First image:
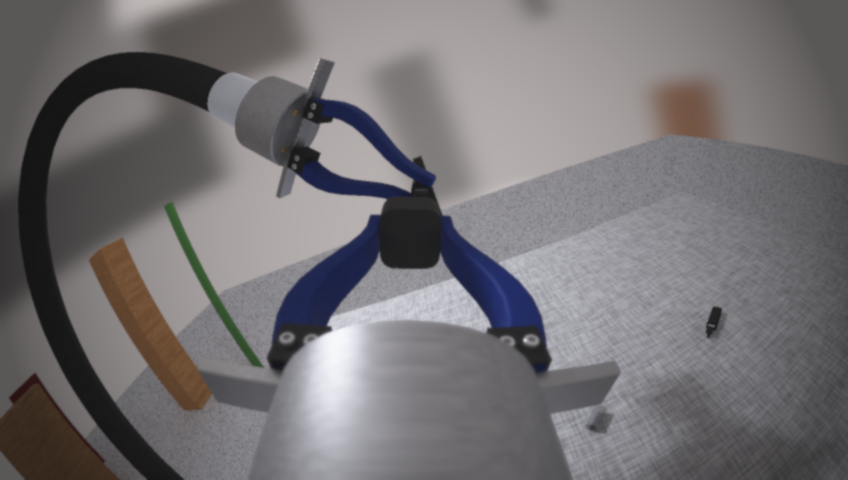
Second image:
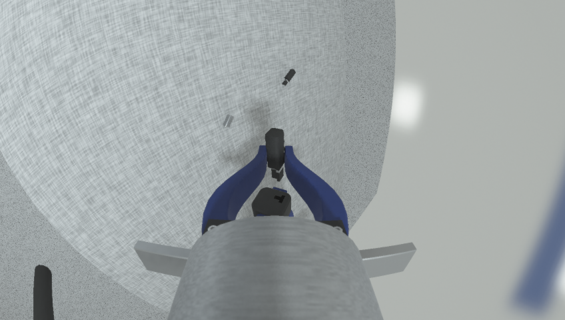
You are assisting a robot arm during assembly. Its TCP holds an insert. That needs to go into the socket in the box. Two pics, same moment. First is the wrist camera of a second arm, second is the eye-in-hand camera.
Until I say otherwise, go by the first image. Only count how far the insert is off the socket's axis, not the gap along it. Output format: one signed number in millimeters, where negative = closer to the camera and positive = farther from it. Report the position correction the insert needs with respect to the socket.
-1

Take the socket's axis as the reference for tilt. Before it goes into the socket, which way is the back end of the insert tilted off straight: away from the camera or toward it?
The back end is tilted 2° away from the camera.

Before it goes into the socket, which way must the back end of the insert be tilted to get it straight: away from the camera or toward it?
The back end must be tilted 2° toward the camera.

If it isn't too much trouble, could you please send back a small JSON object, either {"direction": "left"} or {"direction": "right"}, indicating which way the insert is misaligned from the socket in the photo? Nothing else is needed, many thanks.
{"direction": "right"}

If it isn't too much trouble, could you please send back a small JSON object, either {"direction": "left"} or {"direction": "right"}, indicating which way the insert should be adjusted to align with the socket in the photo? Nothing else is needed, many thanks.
{"direction": "left"}

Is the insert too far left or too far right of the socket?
right

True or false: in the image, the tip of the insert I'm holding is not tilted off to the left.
False
